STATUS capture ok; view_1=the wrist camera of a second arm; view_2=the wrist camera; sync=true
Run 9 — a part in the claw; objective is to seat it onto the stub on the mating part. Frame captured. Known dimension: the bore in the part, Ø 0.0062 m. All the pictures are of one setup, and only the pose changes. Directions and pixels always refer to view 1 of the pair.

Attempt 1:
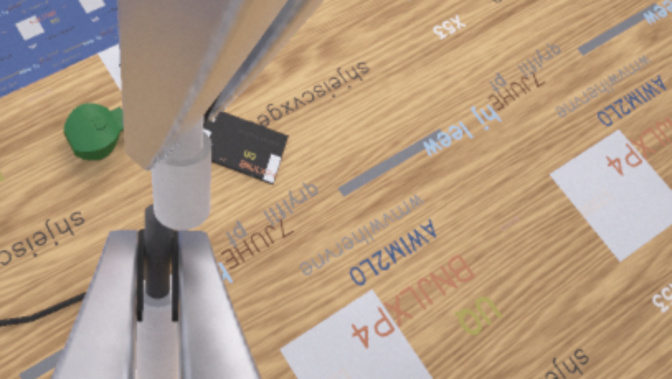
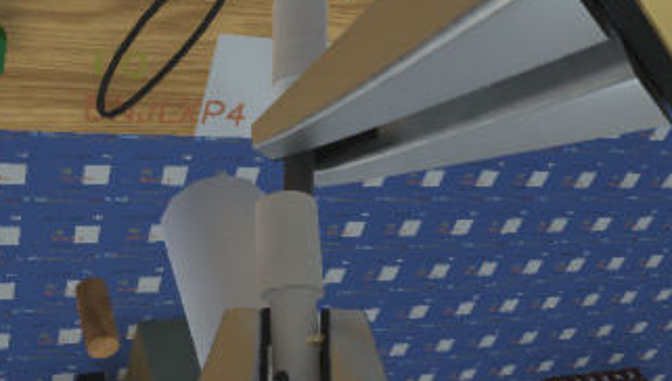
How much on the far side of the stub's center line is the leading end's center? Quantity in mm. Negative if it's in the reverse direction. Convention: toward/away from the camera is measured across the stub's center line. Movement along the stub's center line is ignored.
-1
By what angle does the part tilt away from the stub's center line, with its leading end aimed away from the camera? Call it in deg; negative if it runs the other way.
4
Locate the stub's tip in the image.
[158, 212]

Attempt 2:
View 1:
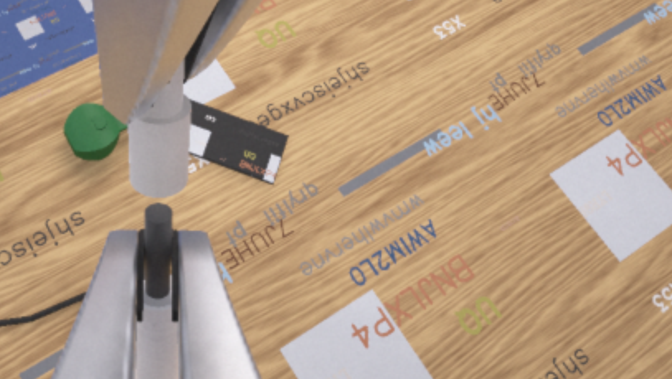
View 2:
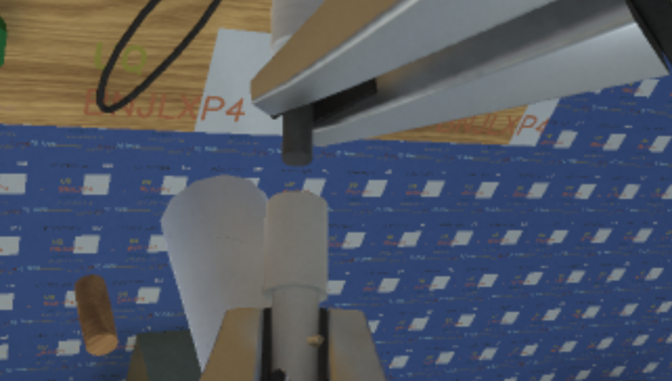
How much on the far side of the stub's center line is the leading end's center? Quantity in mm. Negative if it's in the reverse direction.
0
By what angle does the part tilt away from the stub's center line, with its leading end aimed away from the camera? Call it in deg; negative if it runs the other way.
0
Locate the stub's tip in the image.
[158, 212]

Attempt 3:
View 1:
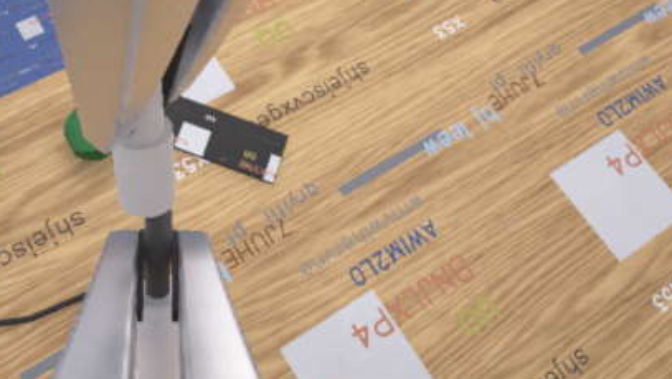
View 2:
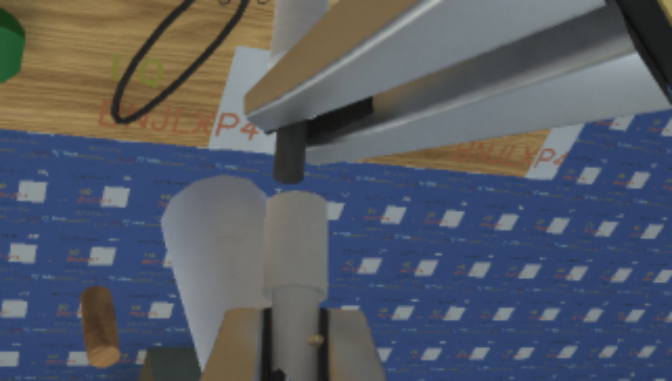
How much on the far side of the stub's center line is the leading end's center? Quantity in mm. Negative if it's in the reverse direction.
-1
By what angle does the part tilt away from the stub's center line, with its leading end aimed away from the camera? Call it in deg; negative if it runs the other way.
2
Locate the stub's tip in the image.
[158, 212]
